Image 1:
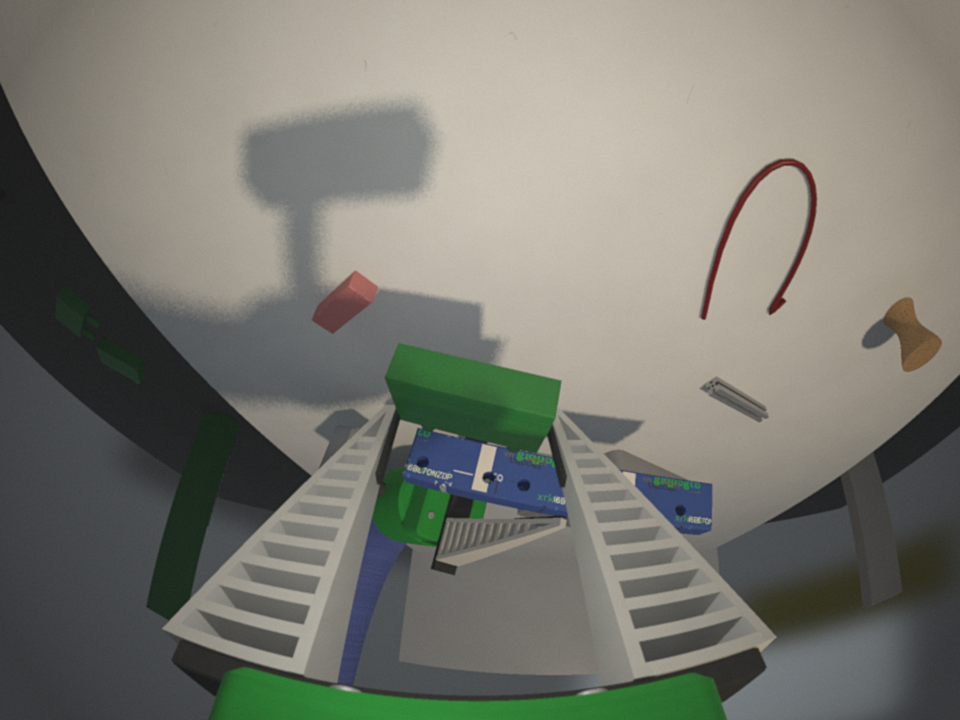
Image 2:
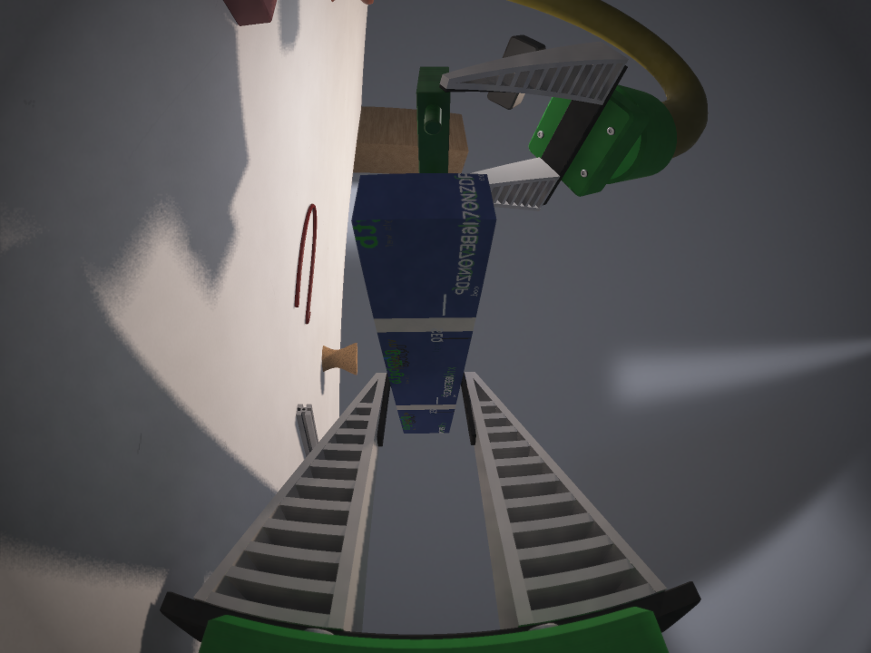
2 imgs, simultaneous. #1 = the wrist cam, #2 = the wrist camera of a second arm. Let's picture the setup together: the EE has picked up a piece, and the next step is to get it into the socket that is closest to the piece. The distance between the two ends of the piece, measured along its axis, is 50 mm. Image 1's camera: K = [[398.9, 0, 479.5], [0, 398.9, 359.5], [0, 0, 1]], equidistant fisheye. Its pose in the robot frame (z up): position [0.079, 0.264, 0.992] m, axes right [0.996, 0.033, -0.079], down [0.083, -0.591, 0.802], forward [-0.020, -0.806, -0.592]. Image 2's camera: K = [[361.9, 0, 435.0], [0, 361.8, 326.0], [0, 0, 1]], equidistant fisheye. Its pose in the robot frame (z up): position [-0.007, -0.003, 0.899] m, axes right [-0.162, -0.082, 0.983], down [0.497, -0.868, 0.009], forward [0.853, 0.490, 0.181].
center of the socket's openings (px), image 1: (455, 469)
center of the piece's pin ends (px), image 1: (471, 435)
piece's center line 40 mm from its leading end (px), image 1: (472, 393)
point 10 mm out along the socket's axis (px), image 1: (454, 463)
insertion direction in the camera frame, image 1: [-0.03, 0.54, 0.84]
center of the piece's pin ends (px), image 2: (432, 167)
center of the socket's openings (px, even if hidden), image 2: (440, 247)
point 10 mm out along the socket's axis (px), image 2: (439, 222)
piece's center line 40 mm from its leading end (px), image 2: (434, 122)
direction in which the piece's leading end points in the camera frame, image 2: [-0.01, 0.86, -0.51]
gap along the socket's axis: 49.9 mm
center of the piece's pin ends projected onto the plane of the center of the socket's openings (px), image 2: (436, 264)
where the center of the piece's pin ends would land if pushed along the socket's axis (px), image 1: (470, 471)
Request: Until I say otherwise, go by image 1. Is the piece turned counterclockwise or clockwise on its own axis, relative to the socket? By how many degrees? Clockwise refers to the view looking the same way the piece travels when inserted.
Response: clockwise, 1 degree
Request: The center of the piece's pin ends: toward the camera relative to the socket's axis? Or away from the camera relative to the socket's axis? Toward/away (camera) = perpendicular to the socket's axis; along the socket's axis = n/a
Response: toward
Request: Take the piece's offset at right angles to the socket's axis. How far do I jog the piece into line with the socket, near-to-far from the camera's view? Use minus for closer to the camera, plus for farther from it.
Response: +1.1 mm
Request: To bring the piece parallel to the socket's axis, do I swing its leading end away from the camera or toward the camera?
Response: toward
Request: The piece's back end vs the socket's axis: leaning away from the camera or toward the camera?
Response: toward
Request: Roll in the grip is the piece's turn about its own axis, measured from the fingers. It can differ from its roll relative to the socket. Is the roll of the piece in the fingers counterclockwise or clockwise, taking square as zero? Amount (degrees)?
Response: clockwise, 14 degrees
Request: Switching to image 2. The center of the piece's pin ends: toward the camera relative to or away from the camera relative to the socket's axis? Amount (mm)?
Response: away, 7.8 mm
